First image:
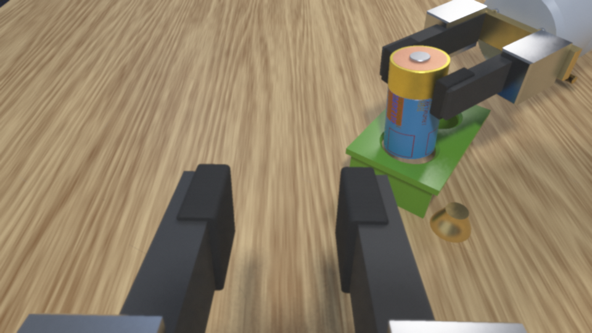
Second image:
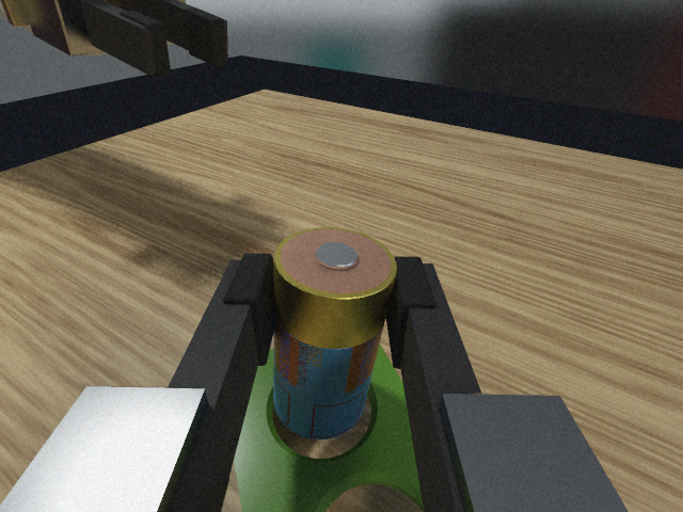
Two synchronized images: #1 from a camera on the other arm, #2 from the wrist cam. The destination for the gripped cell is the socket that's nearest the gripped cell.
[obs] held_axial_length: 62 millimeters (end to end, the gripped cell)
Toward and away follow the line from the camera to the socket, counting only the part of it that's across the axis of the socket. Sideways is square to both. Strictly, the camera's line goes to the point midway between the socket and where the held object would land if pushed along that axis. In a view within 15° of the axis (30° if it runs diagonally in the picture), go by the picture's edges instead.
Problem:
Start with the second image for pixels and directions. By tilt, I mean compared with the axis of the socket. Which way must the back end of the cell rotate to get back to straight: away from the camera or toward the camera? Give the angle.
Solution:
Toward the camera, 4°
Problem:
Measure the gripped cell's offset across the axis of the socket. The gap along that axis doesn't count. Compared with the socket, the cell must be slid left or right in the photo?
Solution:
Right
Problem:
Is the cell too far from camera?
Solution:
Yes
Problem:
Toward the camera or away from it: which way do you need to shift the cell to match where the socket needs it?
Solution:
Toward
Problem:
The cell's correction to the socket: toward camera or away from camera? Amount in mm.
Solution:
Toward camera, 2.1 mm.
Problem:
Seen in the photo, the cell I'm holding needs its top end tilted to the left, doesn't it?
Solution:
Yes
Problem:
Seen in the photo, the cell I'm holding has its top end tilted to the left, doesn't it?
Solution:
No
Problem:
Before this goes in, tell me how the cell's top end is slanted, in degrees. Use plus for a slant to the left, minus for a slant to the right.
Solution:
-5°
